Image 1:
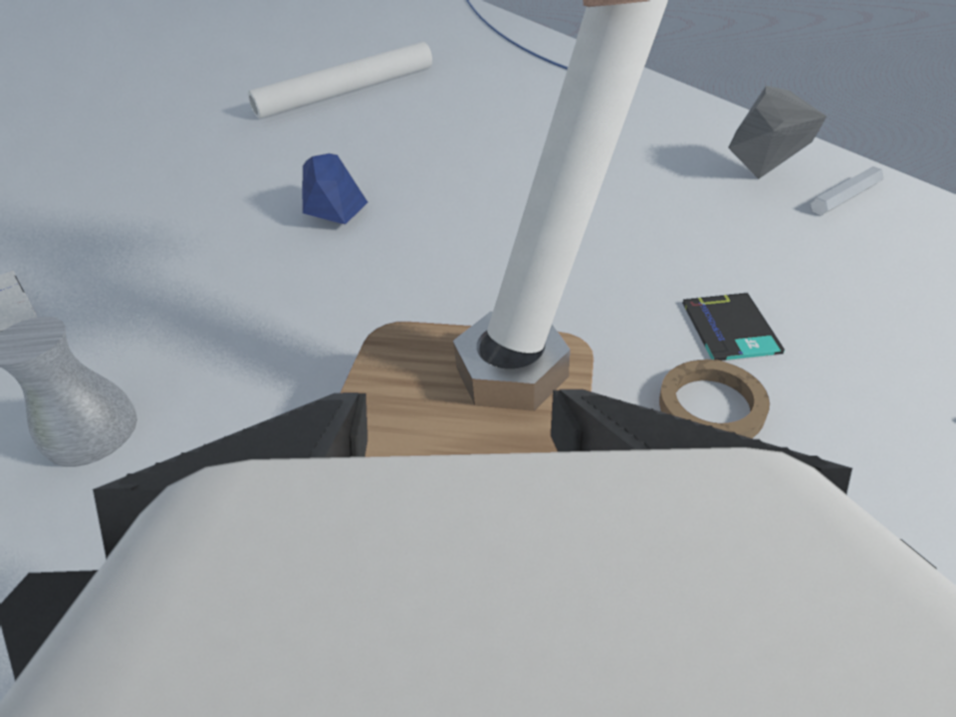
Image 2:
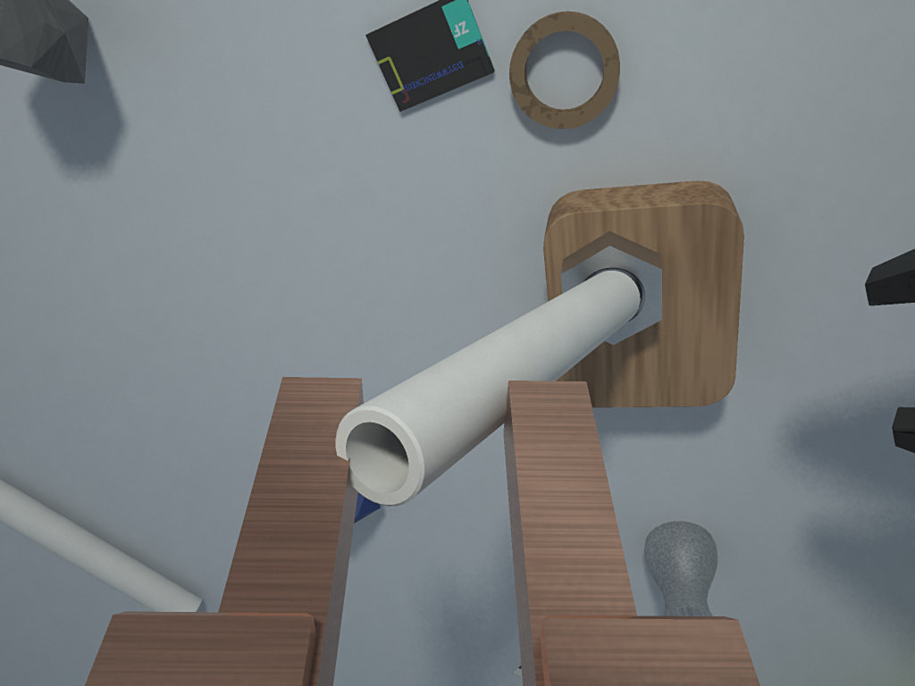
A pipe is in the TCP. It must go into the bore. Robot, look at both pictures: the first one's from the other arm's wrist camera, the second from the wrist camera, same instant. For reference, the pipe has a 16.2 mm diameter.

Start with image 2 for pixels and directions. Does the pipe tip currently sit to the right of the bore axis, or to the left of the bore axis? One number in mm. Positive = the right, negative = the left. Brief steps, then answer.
Tip at (612, 298), bore at (611, 297)
Gap along the axis ≈ 3.3 mm
Pushed straight in, it lands at (612, 292)
Its miss has a component of 0.6 px to the right
Scale that way ≈ 3.46 px/mm
Offset = 0.6 / 3.46 = 0.2 mm
Final answer: 0.2
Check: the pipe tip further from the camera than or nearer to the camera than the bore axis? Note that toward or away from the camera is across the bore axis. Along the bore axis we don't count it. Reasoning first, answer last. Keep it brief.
Image 2: tip at (612, 298), bore at (611, 297)
Image 1: tip at (515, 336), bore at (510, 345)
Let g be the gap along the axis, d the offset away from image 2's camera, and s the offset to the right in image 2
s ≈ 0.2 mm
In image 2 it looks 0.2 mm out along the axis: 0.46 g + 0.89 d = 0.2
In image 1 it looks 2.2 mm out along the axis: 0.75 g + 0.13 d - 0.65 s = 2.2
Solving: g = 3.4 mm, d = -1.5 mm
Final answer: Nearer
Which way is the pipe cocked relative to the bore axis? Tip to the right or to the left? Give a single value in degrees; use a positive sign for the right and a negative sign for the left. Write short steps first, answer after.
Tip at (612, 298)
50 mm back along its center line: (548, 341)
If it were straight, that would be at (613, 398)
The difference has a component of 63.4 px to the left
At about 4.35 px/mm, that's 63.4 / 4.35 = 14.6 mm
Its tail end leans asin(14.6 / 50) = 17° that way, so its tip points to the right
Final answer: 17
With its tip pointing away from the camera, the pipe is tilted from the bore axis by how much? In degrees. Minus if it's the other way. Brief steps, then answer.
Tip at (612, 298)
50 mm back along its center line: (548, 341)
If it were straight, that would be at (613, 398)
The difference has a component of 47.5 px nearer to the camera
At about 3.59 px/mm, that's 47.5 / 3.59 = 13.2 mm
Its tail end leans asin(13.2 / 50) = 15° that way, so its tip points further from the camera
Final answer: 15
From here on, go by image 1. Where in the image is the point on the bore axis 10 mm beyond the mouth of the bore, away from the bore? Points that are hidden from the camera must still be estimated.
(509, 317)
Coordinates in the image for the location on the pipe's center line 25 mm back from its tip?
(543, 253)
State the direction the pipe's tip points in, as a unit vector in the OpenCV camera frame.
[-0.26, 0.84, 0.47]
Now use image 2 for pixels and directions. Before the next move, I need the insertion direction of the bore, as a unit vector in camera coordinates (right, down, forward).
[0.18, -0.52, 0.84]
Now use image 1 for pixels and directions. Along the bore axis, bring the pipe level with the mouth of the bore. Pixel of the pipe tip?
(515, 345)
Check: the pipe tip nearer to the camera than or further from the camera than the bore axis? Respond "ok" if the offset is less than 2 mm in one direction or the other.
ok
